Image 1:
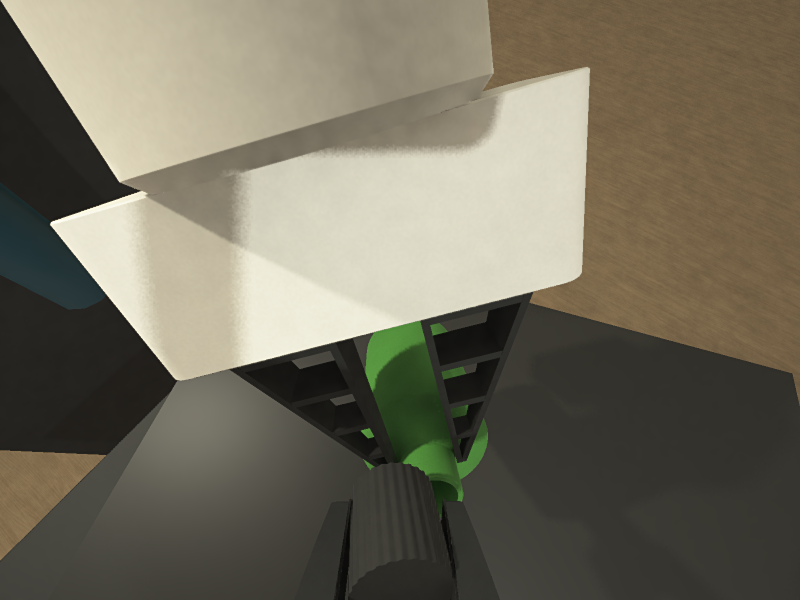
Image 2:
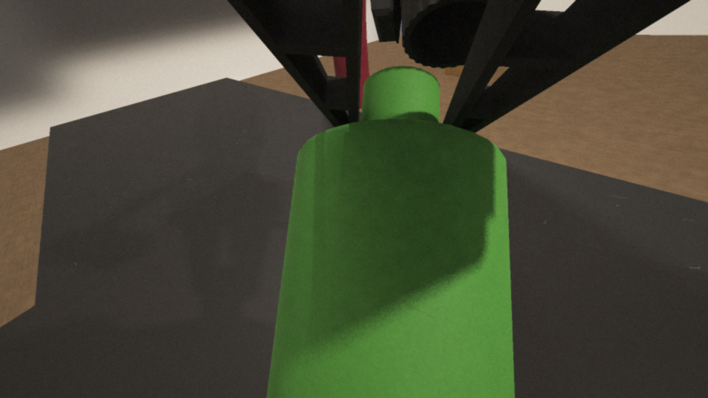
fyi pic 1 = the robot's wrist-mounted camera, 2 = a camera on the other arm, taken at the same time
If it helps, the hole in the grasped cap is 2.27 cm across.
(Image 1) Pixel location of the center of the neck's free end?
(433, 498)
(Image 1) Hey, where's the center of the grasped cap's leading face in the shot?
(391, 493)
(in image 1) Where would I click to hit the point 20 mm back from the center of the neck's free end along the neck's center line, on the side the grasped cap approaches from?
(442, 558)
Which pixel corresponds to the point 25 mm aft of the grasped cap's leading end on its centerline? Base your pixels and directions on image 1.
(401, 578)
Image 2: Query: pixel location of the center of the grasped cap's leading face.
(454, 36)
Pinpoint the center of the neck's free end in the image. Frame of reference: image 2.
(401, 88)
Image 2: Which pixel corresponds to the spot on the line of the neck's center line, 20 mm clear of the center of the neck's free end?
(403, 31)
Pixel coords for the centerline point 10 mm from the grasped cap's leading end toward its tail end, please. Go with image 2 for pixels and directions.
(452, 3)
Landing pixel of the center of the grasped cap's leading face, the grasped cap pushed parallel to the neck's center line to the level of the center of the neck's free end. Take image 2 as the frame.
(454, 57)
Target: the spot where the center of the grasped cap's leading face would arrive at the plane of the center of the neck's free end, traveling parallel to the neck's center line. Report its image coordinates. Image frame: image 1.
(391, 477)
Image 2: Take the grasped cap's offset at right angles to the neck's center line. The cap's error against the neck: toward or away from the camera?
Toward
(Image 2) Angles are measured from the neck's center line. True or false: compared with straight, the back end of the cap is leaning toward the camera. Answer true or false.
true
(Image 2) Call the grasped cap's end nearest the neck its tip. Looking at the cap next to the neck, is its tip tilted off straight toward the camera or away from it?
Its tip is tilted off away from the camera.
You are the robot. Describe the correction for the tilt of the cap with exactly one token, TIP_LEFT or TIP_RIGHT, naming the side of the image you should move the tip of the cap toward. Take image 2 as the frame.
TIP_LEFT
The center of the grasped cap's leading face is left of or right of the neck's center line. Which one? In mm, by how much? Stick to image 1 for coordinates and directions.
Left, 13.8 mm
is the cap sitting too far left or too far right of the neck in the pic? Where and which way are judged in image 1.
too far left
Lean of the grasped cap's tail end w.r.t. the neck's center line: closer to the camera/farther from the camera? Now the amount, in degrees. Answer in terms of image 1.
Closer, 2°
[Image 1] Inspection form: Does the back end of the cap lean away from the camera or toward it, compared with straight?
The back end leans 2° toward the camera.
